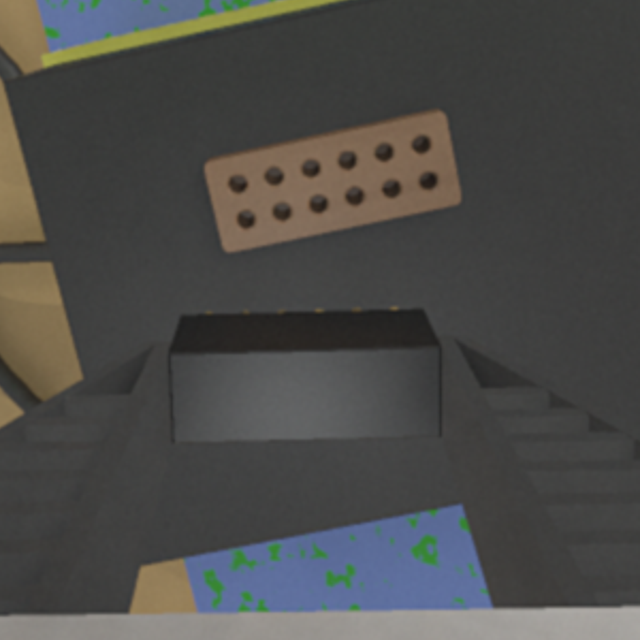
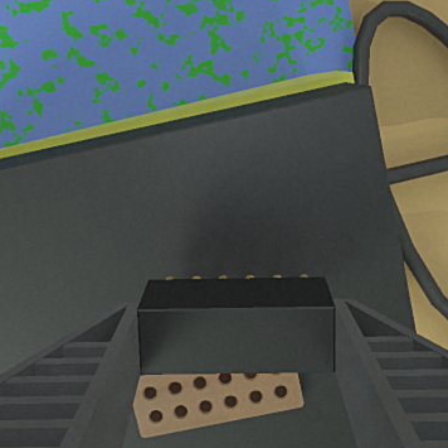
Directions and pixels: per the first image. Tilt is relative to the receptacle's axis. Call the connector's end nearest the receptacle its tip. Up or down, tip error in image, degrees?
Down 2°
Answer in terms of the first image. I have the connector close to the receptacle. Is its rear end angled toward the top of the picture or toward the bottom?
Top
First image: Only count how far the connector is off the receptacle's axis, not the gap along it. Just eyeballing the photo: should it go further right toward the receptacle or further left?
It should go further right.
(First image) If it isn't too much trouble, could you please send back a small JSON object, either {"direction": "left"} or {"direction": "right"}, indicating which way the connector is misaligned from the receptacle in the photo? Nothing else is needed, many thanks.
{"direction": "left"}
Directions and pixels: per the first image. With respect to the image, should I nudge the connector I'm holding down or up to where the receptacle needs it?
up
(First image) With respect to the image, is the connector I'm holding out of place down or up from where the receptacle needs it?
down
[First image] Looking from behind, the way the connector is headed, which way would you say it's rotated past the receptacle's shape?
Clockwise.
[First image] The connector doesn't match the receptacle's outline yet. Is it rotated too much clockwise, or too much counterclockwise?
It's rotated too much clockwise.
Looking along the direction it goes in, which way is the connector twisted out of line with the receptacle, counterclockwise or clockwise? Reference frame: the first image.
It's twisted 11° clockwise out of line.
